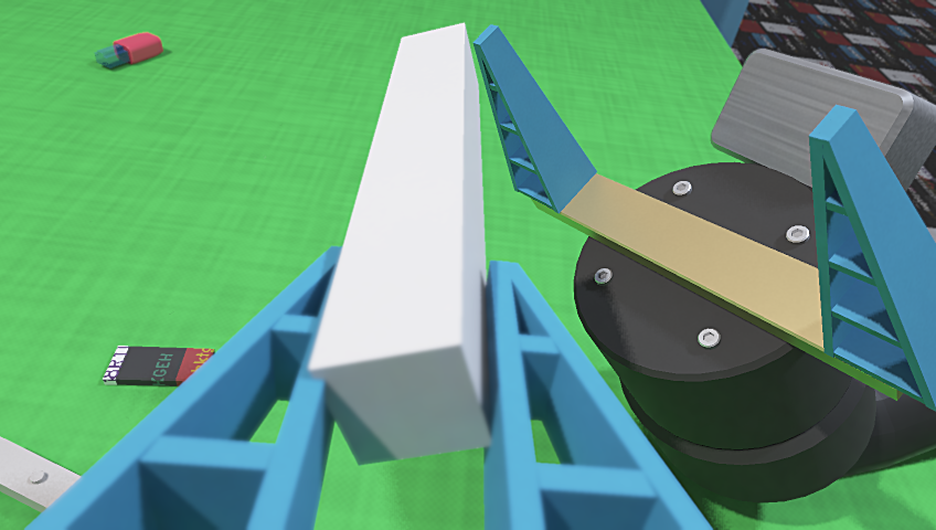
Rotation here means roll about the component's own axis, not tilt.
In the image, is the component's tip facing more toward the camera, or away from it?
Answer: Away
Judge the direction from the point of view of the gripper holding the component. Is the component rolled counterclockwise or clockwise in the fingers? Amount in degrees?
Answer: 19° counterclockwise
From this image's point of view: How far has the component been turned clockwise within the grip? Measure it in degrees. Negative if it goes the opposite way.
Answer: -19
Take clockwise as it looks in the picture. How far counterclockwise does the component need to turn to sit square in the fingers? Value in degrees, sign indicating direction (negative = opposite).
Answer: -19
